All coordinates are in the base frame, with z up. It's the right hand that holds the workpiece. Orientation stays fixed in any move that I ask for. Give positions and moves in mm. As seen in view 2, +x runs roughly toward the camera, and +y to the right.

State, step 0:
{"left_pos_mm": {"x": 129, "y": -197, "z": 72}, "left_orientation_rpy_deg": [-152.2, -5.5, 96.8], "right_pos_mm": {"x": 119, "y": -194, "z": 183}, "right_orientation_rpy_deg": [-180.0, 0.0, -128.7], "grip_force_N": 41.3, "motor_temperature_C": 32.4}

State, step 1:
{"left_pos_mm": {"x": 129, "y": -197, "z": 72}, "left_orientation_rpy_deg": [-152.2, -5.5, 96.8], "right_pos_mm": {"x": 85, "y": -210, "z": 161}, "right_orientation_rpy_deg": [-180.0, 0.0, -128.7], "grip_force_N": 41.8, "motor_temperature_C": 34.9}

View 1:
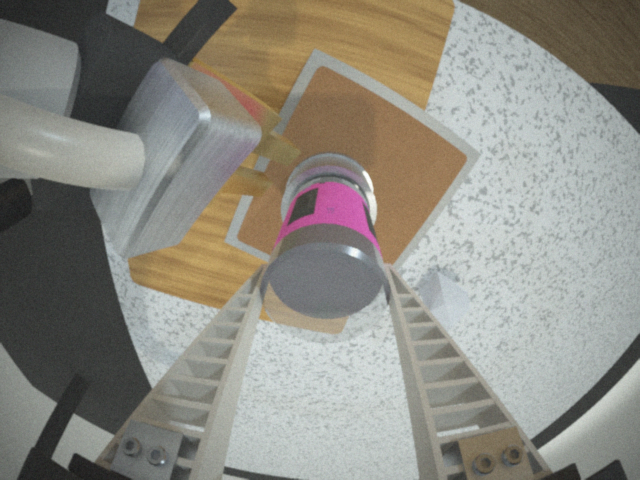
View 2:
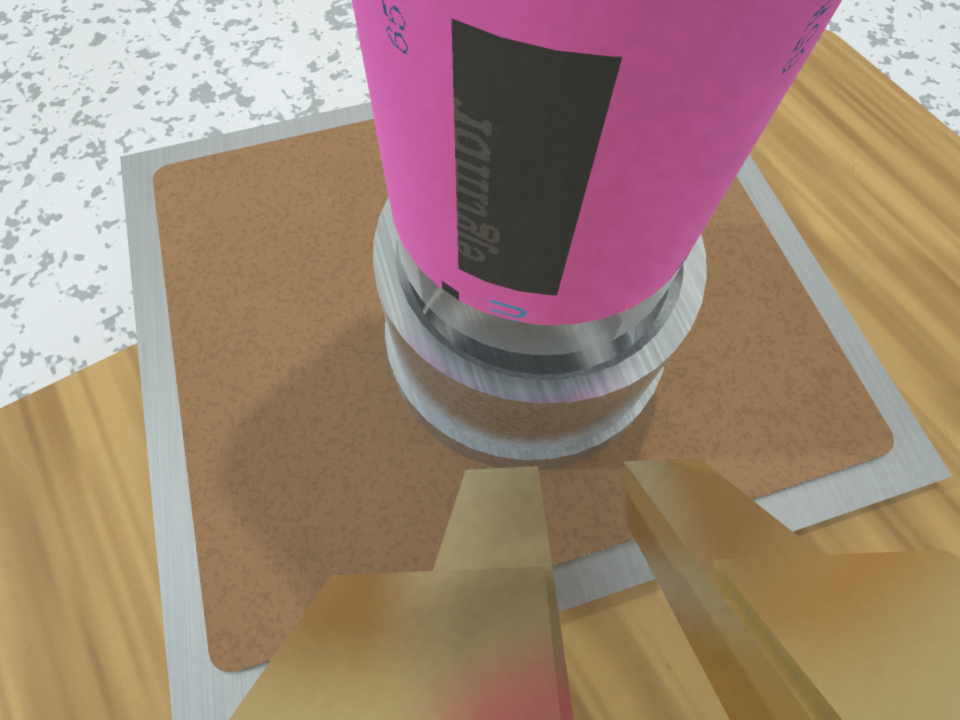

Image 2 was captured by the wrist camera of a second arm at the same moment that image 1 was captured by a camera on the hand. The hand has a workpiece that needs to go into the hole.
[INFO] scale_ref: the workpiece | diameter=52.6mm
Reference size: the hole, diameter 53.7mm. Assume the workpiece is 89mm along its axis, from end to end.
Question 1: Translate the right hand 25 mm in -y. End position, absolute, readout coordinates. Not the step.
{"x": 85, "y": -235, "z": 161}
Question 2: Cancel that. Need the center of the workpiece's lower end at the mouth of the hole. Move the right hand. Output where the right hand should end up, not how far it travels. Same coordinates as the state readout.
{"x": 84, "y": -209, "z": 155}
